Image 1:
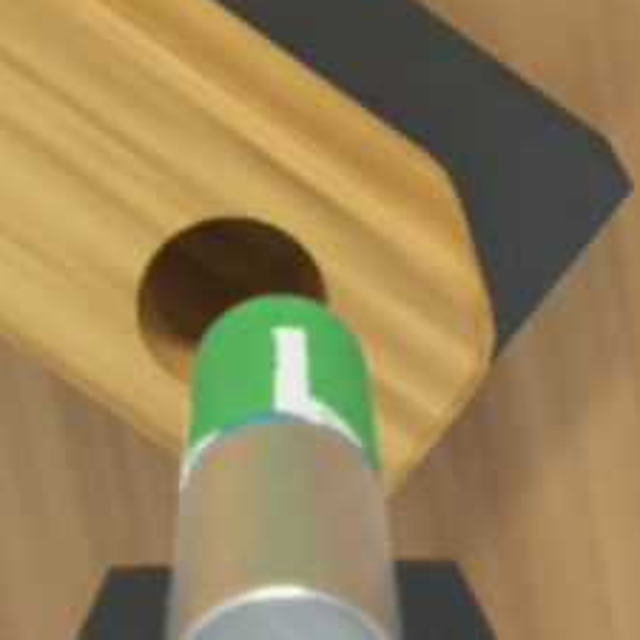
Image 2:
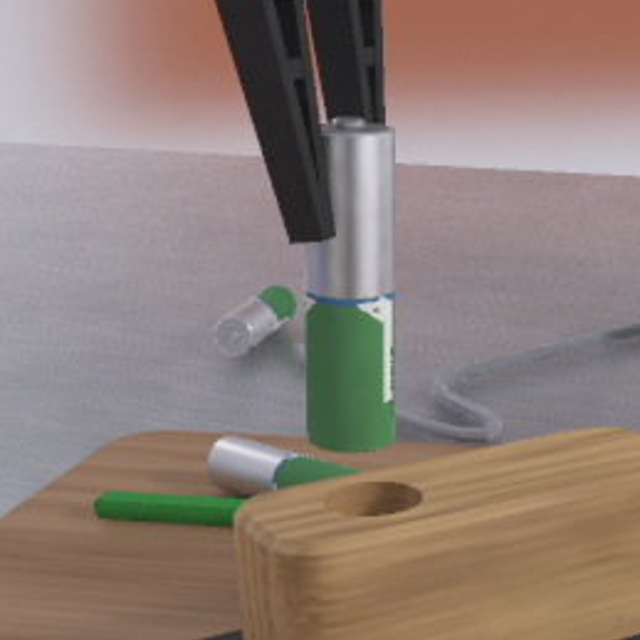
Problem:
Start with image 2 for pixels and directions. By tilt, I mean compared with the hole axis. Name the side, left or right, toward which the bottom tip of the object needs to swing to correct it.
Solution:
right

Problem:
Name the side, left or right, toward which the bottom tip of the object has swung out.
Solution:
left

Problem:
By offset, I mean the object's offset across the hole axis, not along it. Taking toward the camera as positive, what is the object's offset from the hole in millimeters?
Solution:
2.8 mm

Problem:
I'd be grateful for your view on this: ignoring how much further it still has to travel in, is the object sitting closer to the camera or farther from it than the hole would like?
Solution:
closer

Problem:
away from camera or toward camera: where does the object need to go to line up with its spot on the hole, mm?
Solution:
away from camera, 2.8 mm

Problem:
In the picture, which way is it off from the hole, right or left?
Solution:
left
